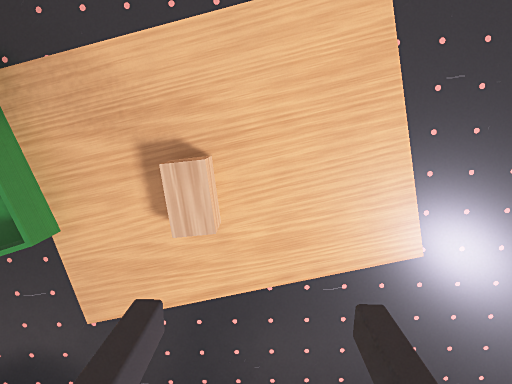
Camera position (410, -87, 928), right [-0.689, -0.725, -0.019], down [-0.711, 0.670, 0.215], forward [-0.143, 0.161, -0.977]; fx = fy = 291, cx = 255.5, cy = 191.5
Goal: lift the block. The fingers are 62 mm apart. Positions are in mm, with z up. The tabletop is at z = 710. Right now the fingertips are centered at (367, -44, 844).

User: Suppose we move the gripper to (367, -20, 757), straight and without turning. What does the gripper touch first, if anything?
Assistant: Nothing

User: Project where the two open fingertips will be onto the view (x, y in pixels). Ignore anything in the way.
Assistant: (182, 252) and (280, 254)

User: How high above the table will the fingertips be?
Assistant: 47 mm
